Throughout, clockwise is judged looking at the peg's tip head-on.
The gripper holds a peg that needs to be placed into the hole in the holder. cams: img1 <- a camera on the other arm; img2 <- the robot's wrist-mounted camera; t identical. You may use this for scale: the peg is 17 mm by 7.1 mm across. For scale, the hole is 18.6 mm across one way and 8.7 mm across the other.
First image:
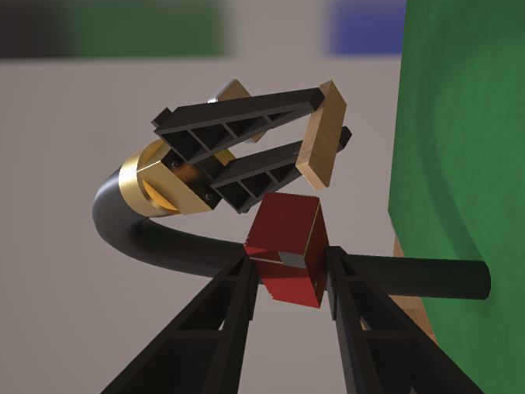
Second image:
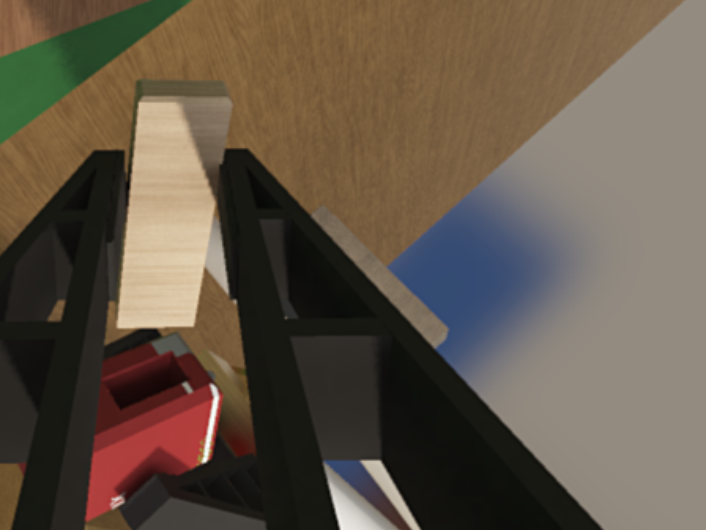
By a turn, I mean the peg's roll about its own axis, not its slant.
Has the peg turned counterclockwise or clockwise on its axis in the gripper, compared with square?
clockwise
